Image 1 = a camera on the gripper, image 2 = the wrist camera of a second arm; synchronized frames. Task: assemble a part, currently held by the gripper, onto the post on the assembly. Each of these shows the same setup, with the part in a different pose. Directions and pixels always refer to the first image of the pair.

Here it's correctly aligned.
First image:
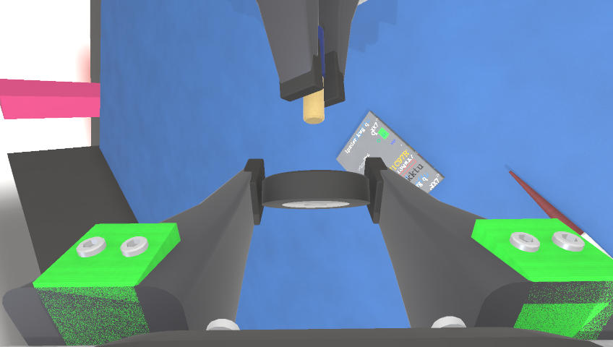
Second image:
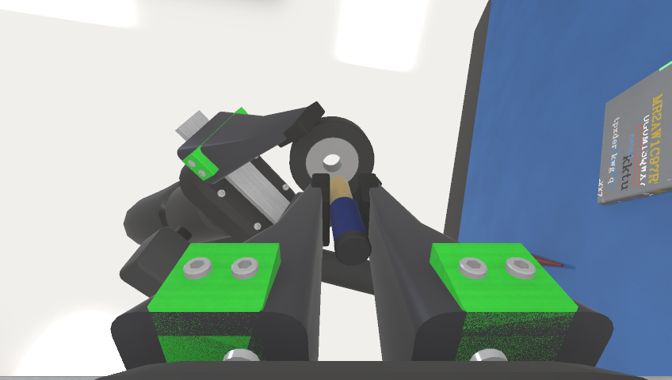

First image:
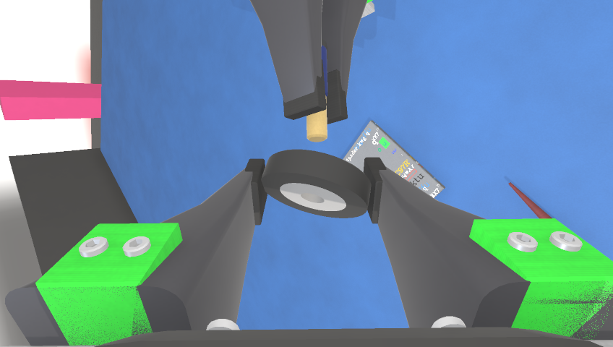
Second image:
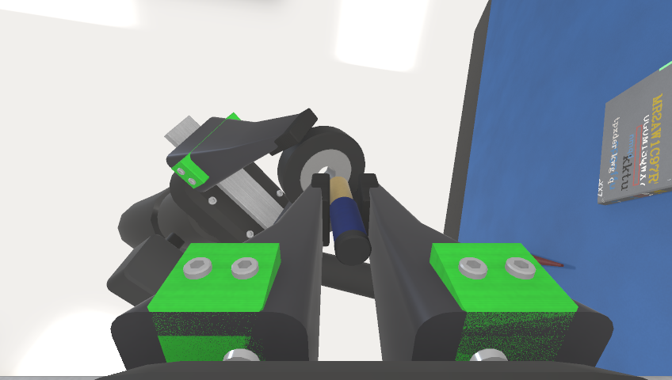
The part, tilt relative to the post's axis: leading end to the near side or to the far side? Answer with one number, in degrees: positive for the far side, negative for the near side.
13
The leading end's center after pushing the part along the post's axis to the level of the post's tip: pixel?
[317, 136]
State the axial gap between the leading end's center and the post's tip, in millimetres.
18 mm

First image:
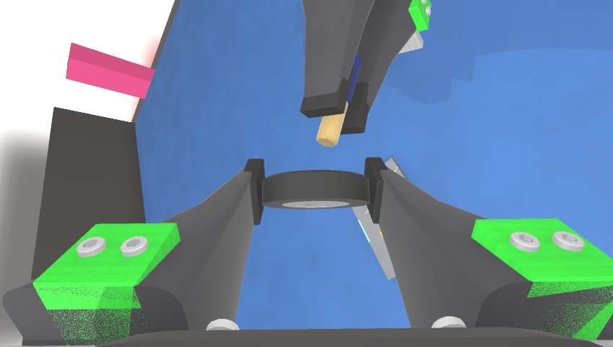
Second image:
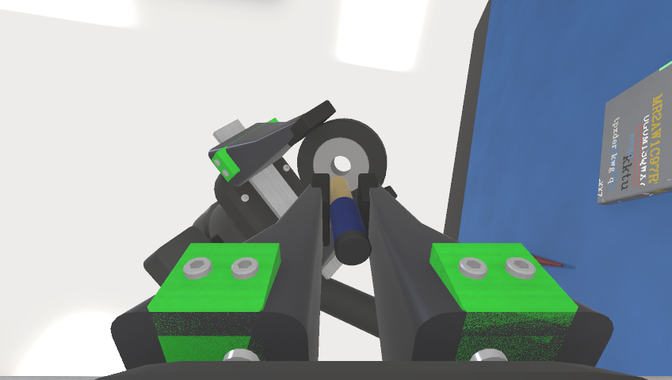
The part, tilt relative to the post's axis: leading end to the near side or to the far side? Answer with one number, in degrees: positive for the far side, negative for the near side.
-6
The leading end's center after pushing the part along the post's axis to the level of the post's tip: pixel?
[325, 146]
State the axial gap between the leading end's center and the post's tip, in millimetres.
17 mm

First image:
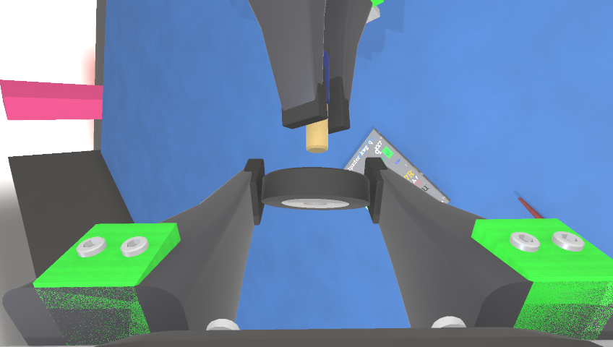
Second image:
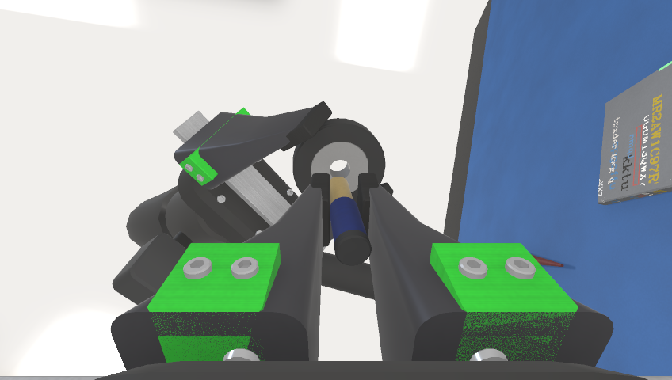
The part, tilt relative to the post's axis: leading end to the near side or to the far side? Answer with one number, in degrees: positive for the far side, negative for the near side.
1
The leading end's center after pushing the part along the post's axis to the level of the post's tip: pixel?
[315, 152]
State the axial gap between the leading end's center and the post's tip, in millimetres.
12 mm

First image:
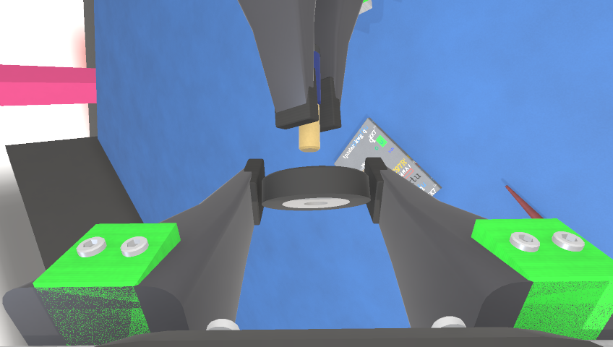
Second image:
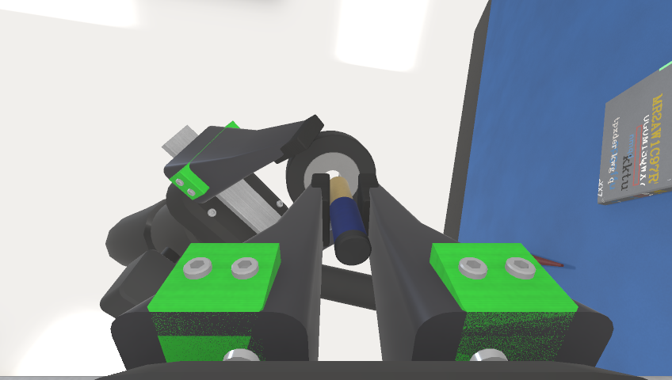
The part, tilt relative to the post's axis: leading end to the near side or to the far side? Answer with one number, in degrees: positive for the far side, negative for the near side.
6
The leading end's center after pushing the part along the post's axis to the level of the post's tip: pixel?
[314, 148]
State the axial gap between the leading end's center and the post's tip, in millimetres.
14 mm

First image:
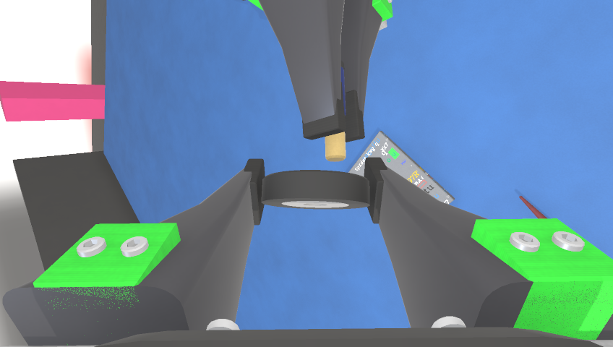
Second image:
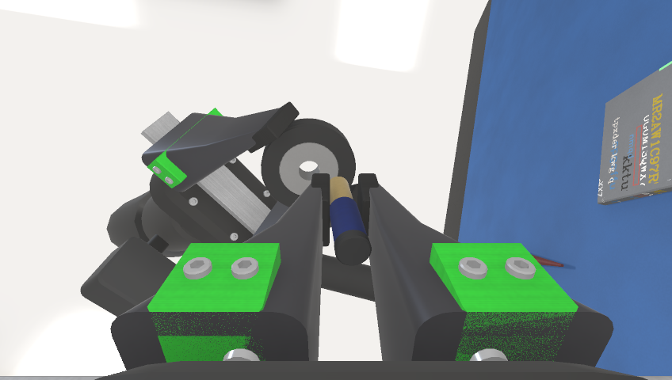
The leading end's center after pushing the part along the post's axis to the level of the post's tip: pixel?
[315, 155]
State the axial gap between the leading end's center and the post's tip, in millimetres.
11 mm
